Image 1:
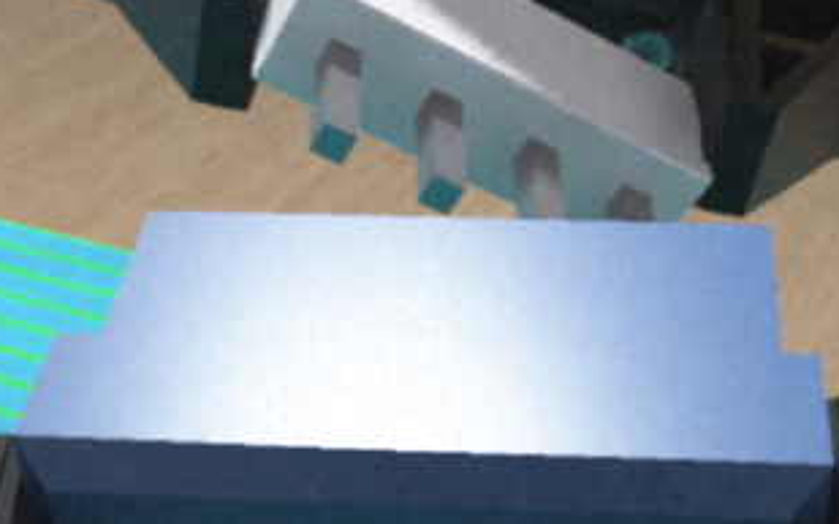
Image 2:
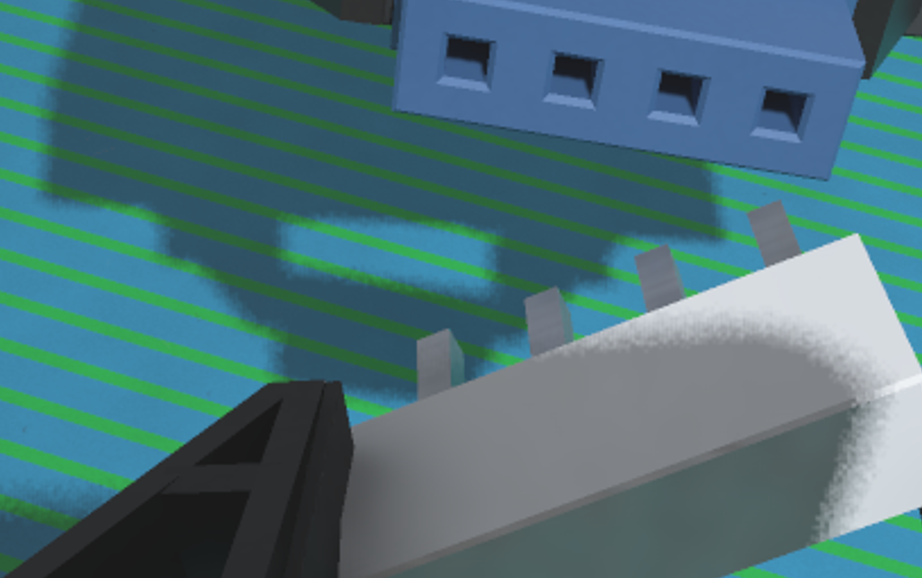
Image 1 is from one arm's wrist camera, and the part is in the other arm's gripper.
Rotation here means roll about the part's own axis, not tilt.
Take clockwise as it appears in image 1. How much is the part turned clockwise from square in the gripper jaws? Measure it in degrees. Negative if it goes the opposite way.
19
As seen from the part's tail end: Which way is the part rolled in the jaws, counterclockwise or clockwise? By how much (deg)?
19° counterclockwise
